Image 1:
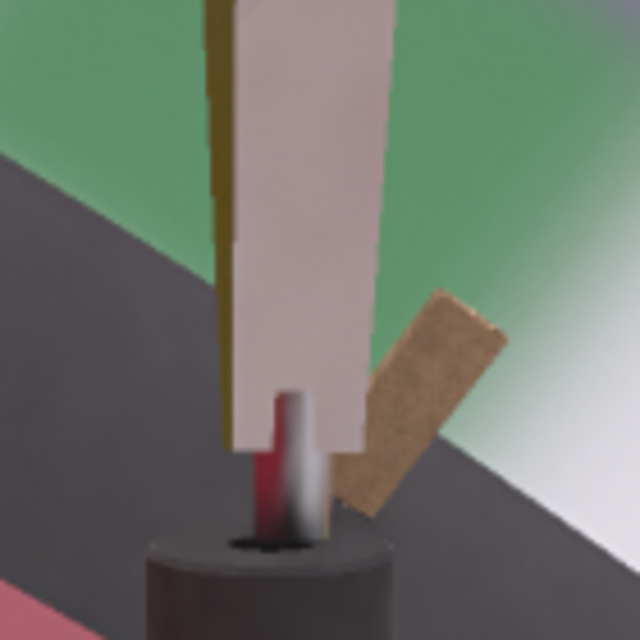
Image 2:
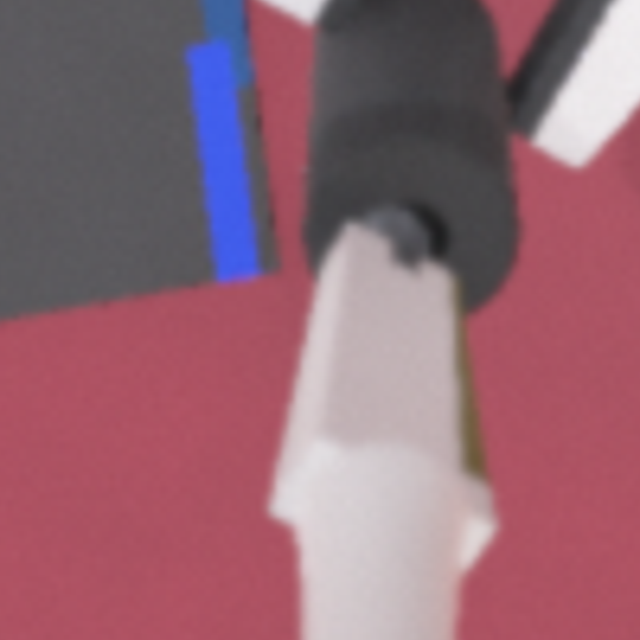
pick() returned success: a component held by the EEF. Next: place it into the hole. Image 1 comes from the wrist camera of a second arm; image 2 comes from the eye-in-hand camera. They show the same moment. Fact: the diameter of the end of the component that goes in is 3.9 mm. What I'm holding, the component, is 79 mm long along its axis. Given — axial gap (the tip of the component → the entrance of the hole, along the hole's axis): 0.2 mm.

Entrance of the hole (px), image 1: (270, 543)
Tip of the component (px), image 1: (291, 538)
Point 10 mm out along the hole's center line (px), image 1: (270, 348)
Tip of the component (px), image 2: (391, 237)
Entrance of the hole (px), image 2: (411, 237)
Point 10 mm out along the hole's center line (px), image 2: (413, 313)
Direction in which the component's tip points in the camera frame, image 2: [0.02, -0.63, 0.78]
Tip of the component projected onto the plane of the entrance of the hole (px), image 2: (391, 236)
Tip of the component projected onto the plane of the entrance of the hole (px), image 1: (291, 542)
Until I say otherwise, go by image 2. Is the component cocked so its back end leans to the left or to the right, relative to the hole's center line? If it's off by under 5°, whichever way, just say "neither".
neither
